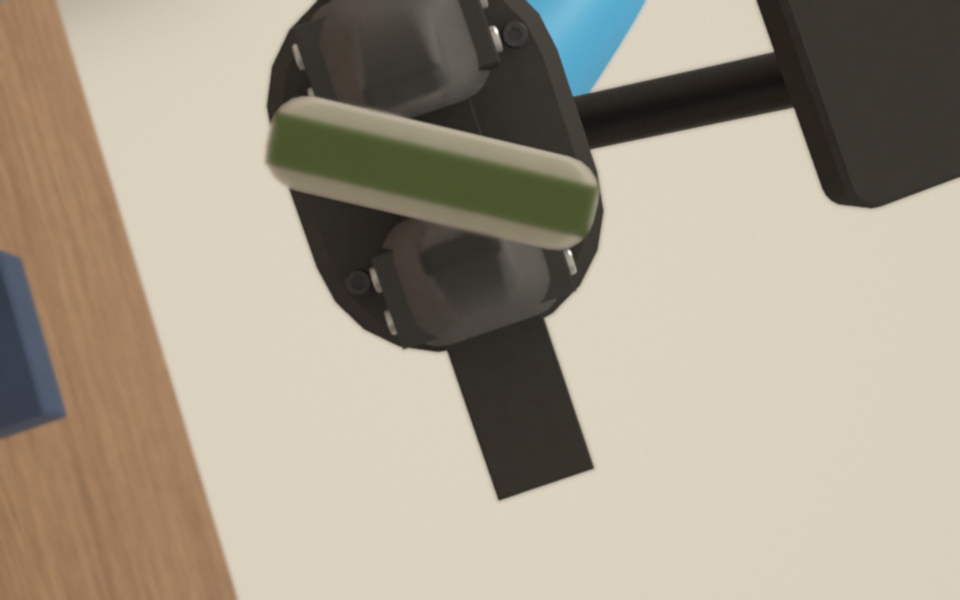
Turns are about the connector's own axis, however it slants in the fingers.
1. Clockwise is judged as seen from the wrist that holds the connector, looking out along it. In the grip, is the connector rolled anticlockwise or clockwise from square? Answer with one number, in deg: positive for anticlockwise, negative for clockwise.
32
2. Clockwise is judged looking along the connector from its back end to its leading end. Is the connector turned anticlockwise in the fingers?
Yes
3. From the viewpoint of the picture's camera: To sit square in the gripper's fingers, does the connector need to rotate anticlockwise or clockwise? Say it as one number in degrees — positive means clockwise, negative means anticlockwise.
-32
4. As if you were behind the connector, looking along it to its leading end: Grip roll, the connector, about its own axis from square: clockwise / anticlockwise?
Anticlockwise
